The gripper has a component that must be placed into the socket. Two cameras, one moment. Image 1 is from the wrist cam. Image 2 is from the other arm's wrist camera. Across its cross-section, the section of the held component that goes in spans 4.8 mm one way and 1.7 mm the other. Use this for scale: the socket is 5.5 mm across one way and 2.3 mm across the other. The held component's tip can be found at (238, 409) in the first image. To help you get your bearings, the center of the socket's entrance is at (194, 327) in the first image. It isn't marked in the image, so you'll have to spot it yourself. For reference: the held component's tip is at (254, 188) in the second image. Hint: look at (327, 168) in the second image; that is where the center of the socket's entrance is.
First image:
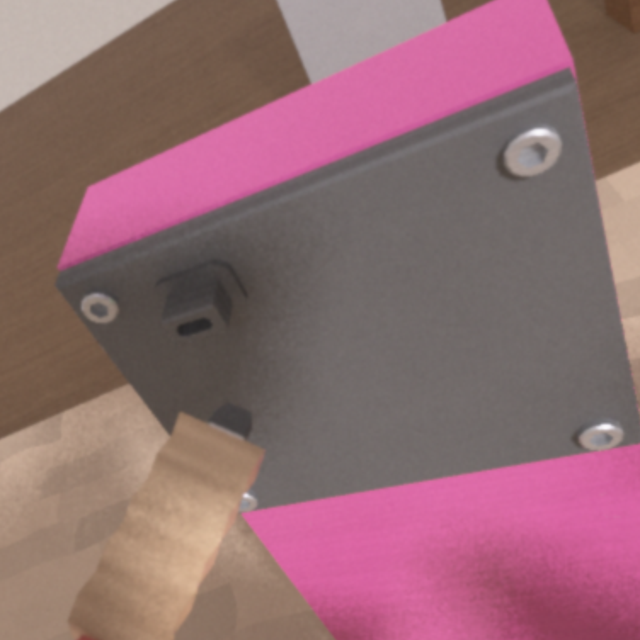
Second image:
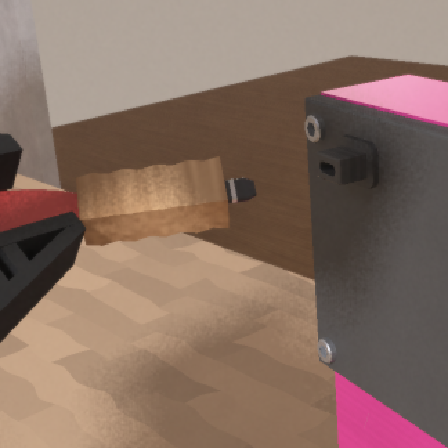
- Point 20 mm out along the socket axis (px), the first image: (174, 434)
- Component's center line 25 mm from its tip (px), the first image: (137, 601)
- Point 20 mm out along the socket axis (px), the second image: (237, 190)
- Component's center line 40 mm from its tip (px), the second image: (27, 218)
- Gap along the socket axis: 22 mm
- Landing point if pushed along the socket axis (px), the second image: (356, 163)
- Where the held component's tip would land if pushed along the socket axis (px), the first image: (252, 289)

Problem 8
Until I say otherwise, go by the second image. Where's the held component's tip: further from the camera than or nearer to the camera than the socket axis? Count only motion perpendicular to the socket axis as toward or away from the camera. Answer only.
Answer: Nearer

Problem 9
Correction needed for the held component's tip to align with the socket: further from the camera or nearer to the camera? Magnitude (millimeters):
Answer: Further, 11 mm

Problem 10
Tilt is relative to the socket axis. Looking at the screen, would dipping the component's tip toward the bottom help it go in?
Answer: No

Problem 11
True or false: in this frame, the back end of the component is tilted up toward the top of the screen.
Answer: True

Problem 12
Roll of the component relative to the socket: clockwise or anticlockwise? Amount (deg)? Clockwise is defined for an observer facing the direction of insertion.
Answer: Clockwise, 35 degrees

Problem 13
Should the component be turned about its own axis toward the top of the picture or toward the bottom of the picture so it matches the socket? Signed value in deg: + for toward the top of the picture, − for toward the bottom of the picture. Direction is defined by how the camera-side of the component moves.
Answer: 35

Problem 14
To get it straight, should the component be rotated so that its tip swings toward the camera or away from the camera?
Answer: Away from the camera

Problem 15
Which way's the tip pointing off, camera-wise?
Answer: Toward the camera.
